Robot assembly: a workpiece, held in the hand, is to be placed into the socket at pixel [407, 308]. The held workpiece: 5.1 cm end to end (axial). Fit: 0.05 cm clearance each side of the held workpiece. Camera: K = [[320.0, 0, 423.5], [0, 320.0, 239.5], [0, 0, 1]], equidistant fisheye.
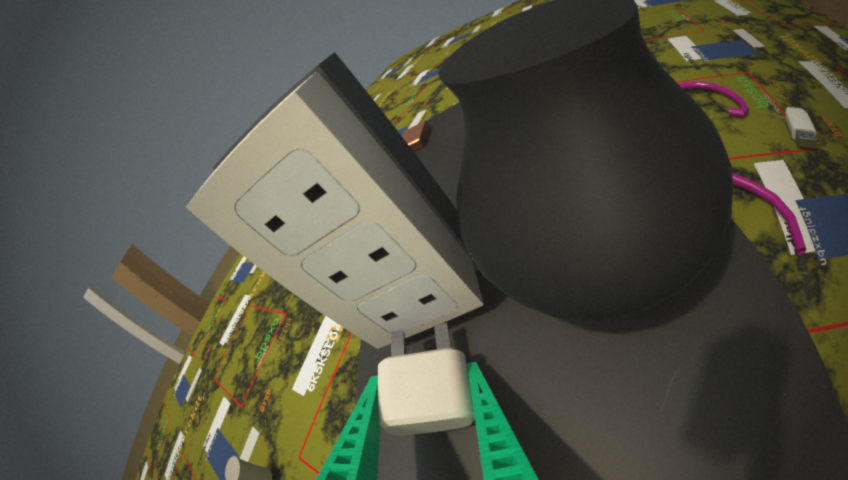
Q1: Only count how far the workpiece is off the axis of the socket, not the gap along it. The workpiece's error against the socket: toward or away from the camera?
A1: Away
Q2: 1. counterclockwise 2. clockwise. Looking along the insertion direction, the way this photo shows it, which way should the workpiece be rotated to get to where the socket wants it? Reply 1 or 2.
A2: 1
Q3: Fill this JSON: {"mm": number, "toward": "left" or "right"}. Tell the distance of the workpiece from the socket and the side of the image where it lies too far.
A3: {"mm": 4.8, "toward": "right"}
